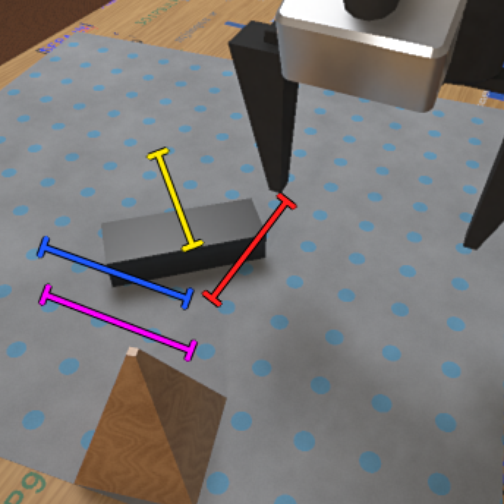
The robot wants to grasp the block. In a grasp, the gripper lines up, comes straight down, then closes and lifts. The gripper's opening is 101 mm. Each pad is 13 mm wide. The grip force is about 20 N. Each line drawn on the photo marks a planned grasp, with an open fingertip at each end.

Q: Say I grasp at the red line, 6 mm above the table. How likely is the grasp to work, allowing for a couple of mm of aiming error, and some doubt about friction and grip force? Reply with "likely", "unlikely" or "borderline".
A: unlikely
